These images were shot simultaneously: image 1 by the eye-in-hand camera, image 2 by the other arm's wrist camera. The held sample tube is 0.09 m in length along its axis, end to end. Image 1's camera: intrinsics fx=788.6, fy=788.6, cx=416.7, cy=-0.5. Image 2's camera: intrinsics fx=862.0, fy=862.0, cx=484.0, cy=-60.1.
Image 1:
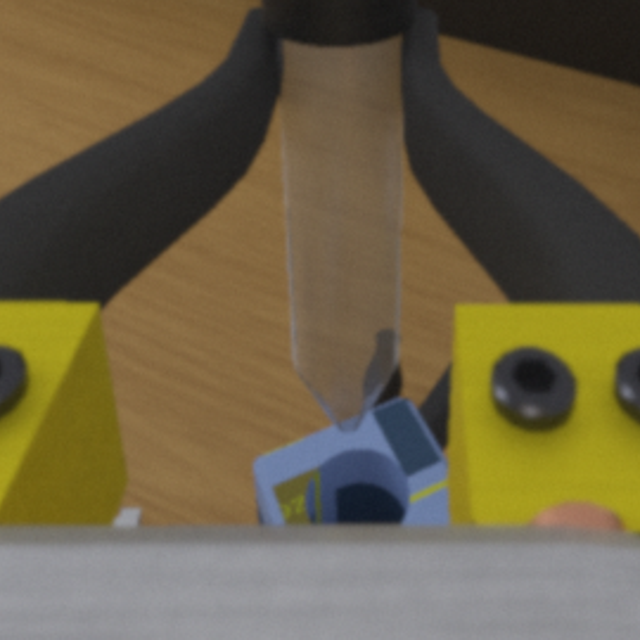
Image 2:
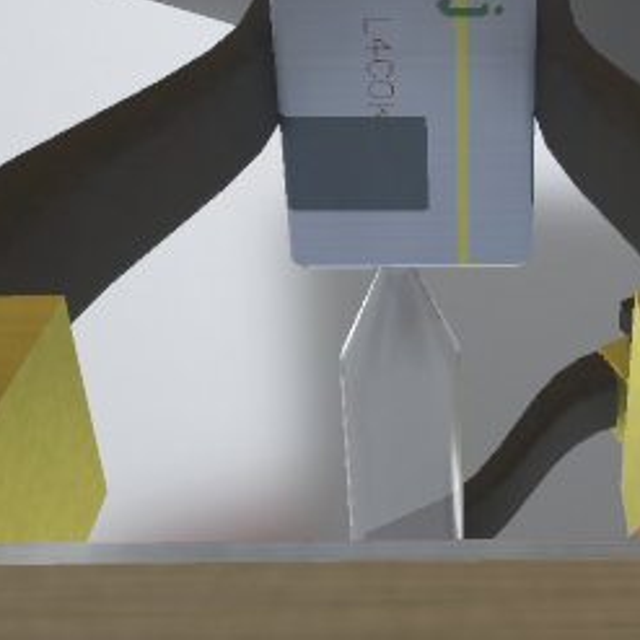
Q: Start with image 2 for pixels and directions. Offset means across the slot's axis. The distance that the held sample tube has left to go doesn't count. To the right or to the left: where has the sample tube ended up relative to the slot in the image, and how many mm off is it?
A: To the left, 5.4 mm
